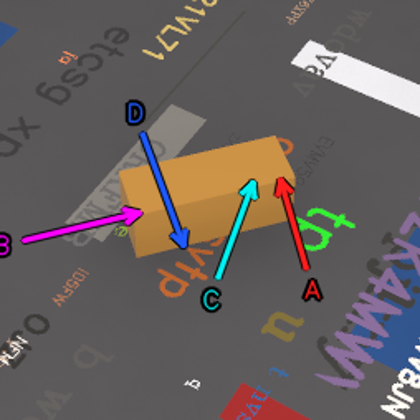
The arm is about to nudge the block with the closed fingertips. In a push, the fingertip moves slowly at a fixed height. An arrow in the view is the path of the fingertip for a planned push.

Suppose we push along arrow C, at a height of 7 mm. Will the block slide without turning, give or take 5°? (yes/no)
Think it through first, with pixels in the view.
The push goes from [218, 277] to [253, 182].
In the view, it goes mostly up.
The center of mass is at [206, 196]. Projected to the push's height, it's at [206, 205].
The push's line passes right of the center of mass.
Pushing up, right of the center of mass, turns it counterclockwise.
Answer: no
